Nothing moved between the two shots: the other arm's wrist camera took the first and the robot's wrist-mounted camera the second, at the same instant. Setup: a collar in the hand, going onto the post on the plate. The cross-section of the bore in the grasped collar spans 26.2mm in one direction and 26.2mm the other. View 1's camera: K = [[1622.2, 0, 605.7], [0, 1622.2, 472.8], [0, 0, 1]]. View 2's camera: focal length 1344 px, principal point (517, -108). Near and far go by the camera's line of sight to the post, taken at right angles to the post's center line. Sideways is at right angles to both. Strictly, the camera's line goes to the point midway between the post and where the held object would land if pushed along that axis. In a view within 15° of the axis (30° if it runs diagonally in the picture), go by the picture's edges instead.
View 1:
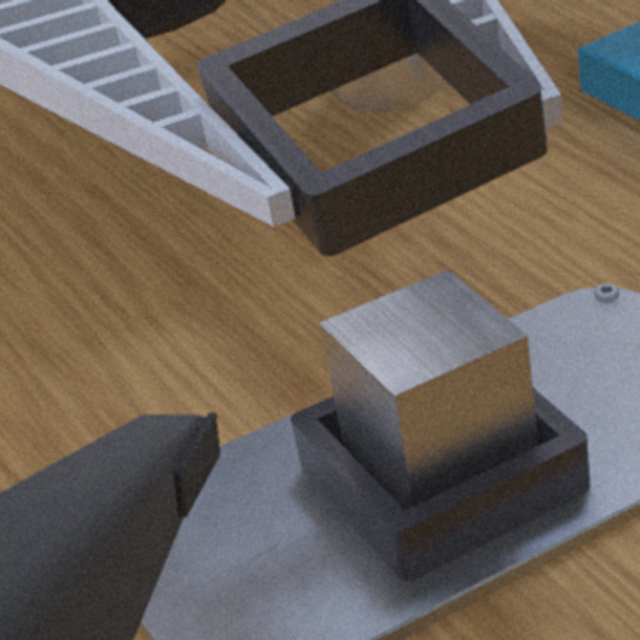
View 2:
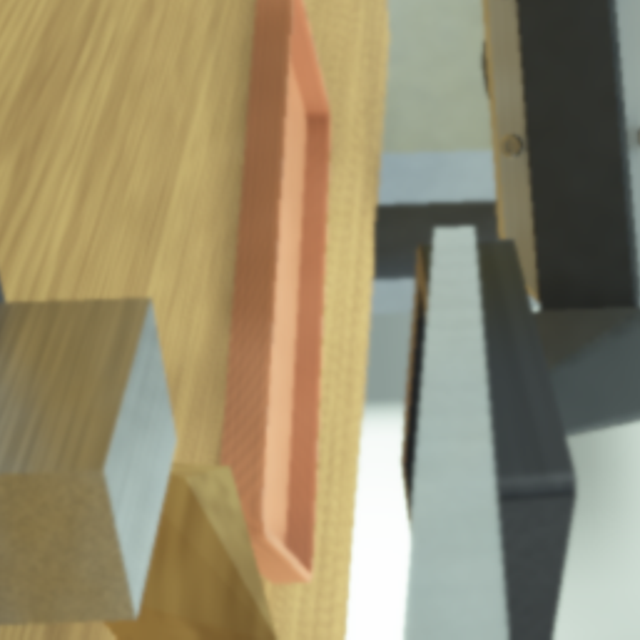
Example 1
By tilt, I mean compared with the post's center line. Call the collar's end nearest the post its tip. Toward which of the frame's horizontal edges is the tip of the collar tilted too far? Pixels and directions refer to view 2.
Toward the bottom edge

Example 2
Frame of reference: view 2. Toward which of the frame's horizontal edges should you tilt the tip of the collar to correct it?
Toward the top edge

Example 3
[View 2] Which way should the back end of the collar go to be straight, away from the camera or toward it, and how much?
Toward the camera, 10 degrees.

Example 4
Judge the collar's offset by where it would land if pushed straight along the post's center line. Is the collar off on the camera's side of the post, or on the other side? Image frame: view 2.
the camera's side

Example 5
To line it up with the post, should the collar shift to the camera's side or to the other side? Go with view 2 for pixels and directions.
the other side

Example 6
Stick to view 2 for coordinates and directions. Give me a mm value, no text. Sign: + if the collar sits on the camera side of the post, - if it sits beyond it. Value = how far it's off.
2.0

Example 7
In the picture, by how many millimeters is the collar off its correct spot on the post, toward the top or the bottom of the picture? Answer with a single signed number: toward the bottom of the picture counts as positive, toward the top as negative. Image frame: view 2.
+3.1 mm

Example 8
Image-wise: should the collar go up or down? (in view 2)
Up
